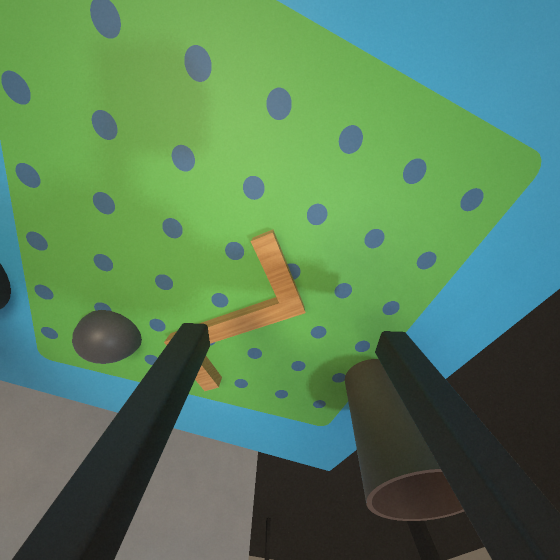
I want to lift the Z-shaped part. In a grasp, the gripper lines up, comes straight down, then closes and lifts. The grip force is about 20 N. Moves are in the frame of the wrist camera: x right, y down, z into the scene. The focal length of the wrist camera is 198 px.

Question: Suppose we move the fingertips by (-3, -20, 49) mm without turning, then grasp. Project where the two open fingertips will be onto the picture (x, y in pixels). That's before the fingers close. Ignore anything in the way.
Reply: (229, 290) and (342, 295)

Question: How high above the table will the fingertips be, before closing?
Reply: 9 mm

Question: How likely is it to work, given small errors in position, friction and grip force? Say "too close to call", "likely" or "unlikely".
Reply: too close to call

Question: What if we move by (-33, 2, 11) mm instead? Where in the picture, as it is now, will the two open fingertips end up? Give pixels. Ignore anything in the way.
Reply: (160, 332) and (310, 338)

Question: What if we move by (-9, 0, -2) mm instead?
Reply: (191, 334) and (361, 341)

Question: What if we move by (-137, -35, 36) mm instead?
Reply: (34, 270) and (159, 275)

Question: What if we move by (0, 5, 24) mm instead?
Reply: (222, 330) and (358, 336)
